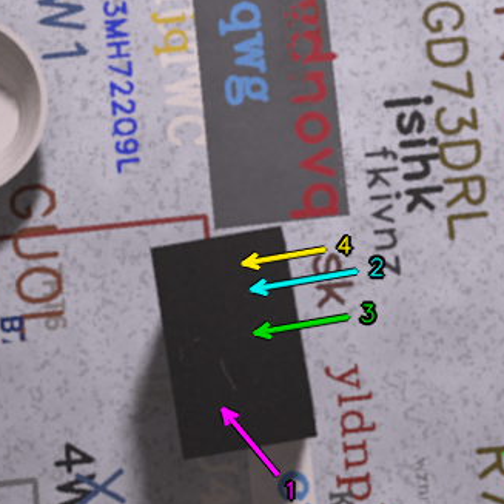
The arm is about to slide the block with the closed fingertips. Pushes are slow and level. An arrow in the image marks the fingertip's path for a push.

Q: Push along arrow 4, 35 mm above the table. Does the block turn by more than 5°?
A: Yes.
